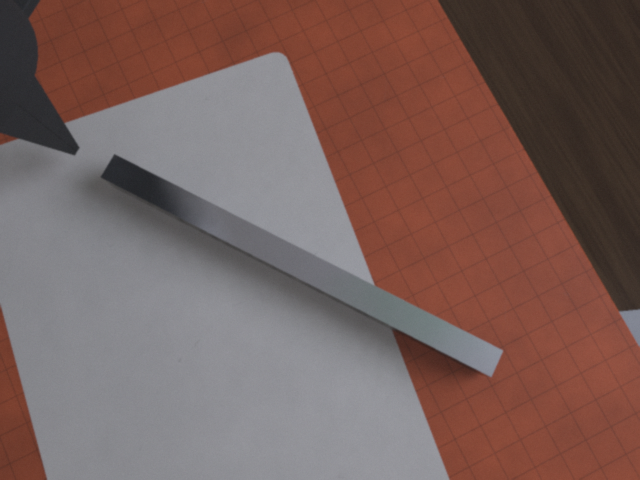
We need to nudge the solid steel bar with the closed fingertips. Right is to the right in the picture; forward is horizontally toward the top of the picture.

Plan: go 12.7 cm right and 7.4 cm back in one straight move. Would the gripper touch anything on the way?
Yes.
